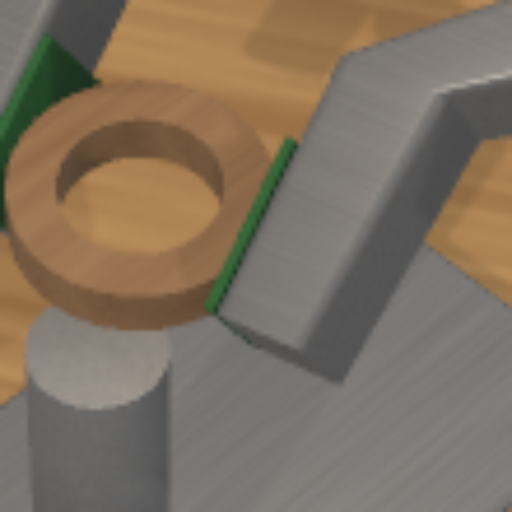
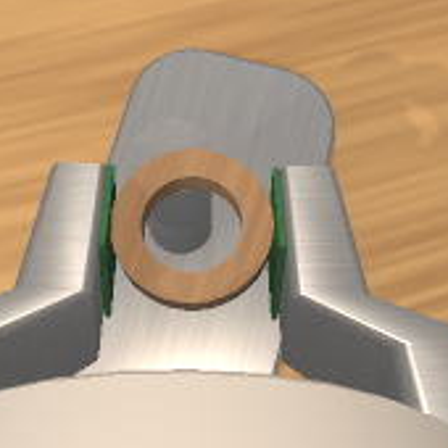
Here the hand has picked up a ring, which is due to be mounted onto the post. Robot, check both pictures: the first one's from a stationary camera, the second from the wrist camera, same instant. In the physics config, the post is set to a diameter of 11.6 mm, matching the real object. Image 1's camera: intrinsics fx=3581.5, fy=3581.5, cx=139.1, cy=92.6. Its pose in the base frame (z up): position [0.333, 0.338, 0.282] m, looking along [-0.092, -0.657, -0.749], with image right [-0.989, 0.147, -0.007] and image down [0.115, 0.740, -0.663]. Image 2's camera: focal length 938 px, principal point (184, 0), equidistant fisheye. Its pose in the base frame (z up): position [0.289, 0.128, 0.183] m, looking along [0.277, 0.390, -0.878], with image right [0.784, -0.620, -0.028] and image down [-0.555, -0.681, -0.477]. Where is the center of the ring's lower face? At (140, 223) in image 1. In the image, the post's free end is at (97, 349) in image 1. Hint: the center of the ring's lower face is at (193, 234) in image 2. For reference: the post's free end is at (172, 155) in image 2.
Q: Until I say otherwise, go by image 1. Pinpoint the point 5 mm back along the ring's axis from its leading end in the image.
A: (139, 186)
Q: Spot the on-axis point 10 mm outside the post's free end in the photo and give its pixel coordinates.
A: (95, 271)
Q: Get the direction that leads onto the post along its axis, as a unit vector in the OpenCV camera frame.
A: [0.01, 0.66, 0.75]
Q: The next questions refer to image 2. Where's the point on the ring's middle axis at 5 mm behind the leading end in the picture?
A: (191, 224)
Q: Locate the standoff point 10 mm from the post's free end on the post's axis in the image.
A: (169, 130)
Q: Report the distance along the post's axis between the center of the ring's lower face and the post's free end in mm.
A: 1.2 mm
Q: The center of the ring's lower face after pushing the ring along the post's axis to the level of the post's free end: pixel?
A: (193, 237)
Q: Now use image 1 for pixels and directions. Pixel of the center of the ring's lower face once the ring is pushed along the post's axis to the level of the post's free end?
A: (140, 232)
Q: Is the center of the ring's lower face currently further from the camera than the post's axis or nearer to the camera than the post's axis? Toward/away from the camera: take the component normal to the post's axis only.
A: further
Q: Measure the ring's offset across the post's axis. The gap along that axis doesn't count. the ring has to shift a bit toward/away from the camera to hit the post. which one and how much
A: toward, 12.0 mm
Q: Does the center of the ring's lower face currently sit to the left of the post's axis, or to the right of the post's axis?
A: right
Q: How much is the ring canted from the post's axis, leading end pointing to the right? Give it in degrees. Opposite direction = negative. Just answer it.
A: +0.4
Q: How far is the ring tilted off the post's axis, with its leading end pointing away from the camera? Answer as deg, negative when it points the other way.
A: +3.2
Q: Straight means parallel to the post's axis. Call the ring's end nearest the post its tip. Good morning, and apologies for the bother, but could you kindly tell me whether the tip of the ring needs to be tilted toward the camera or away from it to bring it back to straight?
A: Toward
